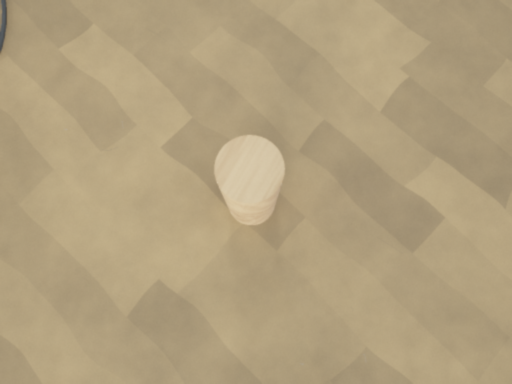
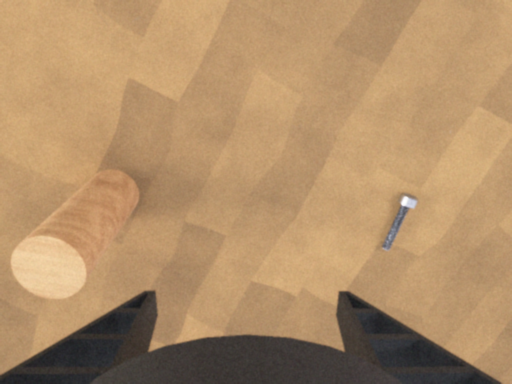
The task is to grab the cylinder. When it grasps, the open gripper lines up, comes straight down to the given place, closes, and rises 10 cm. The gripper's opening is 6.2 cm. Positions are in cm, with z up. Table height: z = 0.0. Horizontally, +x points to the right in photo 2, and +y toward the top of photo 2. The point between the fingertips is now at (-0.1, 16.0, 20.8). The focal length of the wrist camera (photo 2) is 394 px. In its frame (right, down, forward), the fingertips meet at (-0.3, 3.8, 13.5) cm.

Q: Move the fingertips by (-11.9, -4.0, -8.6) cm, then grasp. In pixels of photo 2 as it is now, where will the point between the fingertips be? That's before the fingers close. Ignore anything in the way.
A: (43, 269)

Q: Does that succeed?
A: No
